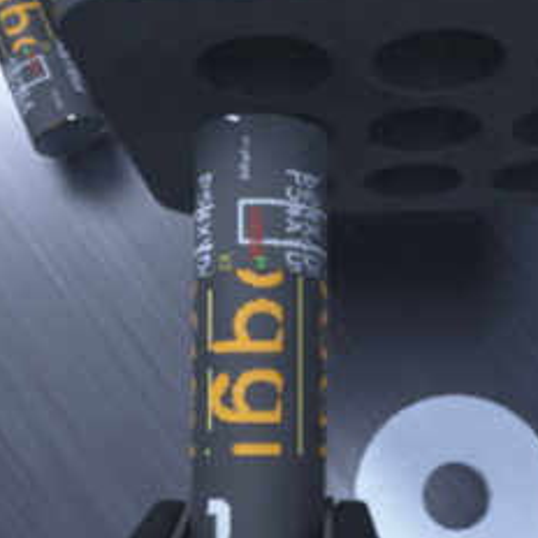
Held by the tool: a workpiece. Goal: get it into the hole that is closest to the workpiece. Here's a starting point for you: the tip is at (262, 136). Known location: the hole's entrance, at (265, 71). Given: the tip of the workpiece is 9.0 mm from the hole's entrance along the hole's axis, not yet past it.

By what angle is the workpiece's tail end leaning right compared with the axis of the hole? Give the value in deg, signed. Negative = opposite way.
-2
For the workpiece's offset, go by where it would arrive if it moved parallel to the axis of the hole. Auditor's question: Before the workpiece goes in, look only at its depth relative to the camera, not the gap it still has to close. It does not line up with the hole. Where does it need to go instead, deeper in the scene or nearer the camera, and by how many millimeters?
Nearer the camera, 1.6 mm
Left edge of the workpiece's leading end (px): (196, 134)
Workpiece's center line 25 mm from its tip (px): (260, 311)
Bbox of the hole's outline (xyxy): [196, 37, 332, 100]
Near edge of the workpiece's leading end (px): (261, 111)
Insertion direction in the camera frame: [-0.03, -0.99, 0.13]
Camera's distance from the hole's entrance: 14.4 cm
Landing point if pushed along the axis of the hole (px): (260, 76)
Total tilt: 3°
